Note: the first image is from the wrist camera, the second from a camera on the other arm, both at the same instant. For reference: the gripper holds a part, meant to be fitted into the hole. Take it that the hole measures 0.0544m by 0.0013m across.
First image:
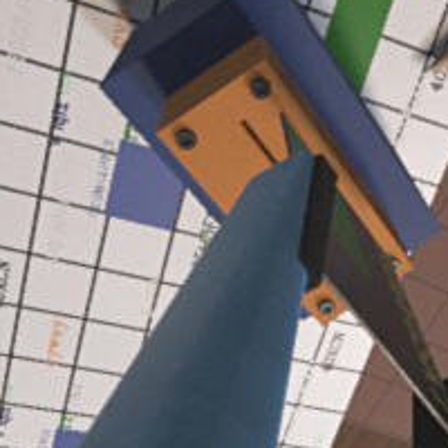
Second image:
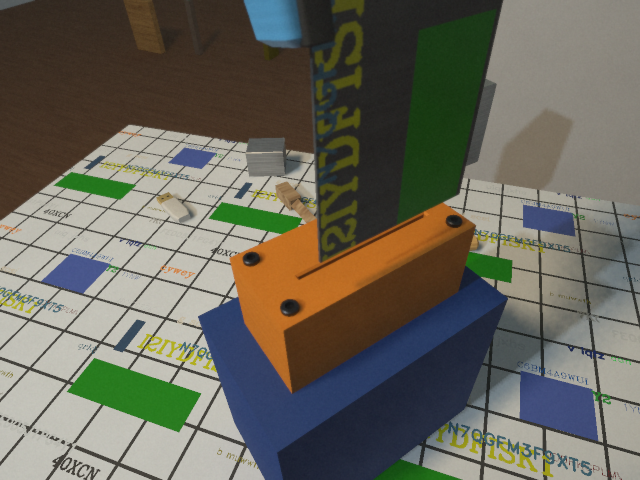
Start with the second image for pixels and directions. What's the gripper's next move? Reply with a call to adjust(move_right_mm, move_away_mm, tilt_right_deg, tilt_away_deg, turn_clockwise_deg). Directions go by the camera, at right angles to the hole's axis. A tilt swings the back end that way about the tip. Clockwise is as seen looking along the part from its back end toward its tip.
adjust(-8.4, 8.6, 0, 0, 0)
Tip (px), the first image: (339, 192)
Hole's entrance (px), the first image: (299, 195)
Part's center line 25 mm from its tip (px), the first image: (352, 229)
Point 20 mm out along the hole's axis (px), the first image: (305, 223)
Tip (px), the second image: (394, 225)
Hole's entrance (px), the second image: (366, 242)
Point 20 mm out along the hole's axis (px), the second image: (369, 195)
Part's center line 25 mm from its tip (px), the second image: (402, 153)
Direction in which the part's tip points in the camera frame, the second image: [0.03, 0.74, 0.67]
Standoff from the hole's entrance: 15.9 mm
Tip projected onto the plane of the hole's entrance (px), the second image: (390, 262)
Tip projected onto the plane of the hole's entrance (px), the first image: (332, 172)
